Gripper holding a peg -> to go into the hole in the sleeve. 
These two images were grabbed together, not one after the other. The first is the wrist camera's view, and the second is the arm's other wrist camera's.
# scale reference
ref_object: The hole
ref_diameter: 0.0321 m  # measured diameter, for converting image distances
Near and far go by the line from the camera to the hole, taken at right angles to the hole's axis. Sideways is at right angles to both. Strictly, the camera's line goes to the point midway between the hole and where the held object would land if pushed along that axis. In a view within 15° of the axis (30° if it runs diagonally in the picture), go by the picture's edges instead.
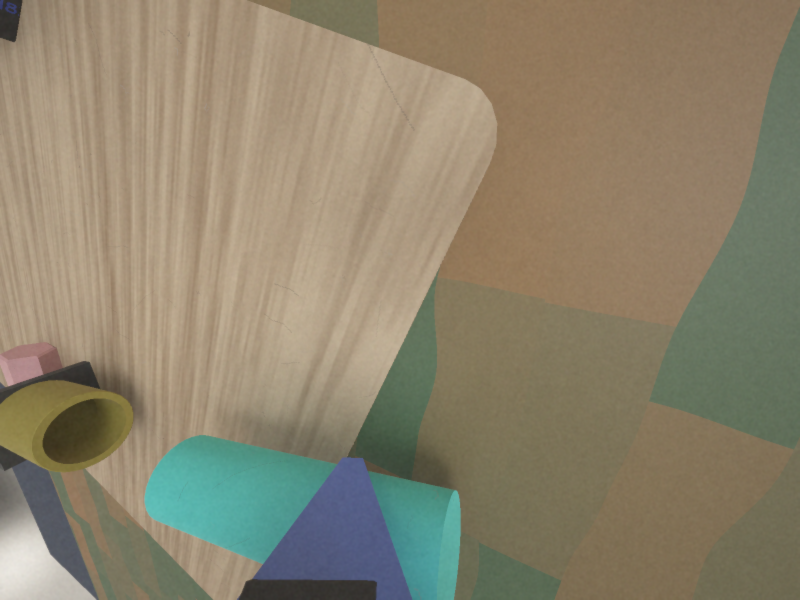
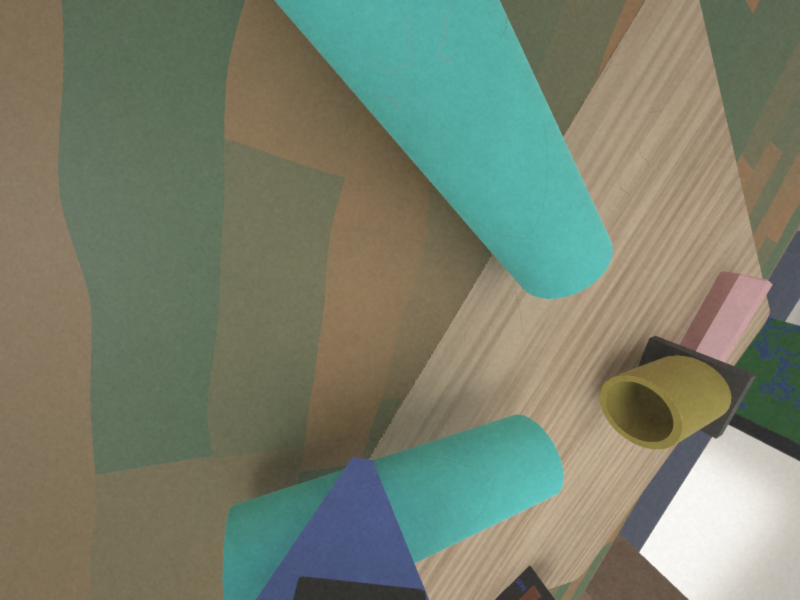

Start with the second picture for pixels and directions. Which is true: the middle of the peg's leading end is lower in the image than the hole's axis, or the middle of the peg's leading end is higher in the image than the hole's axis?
Higher

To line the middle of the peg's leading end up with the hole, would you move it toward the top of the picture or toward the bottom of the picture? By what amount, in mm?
3 mm down

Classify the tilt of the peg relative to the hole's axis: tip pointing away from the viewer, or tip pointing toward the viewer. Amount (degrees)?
1° toward

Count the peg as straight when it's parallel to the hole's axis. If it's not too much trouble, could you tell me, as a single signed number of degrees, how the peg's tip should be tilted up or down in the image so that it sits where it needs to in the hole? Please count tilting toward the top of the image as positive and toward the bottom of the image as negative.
+2°

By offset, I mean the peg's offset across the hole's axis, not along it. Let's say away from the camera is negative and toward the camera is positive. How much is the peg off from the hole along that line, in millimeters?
+5 mm
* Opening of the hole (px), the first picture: (88, 430)
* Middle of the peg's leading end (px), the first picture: (188, 476)
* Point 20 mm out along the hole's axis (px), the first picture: (107, 437)
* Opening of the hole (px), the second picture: (636, 411)
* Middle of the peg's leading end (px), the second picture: (530, 453)
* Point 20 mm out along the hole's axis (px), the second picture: (614, 421)
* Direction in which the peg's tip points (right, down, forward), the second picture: [0.92, -0.10, 0.38]
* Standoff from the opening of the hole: 82 mm
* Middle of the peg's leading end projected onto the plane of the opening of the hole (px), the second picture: (640, 402)
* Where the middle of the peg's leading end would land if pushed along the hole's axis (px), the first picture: (92, 439)

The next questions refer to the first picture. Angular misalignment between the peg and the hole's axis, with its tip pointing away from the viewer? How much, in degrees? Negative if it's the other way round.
-1
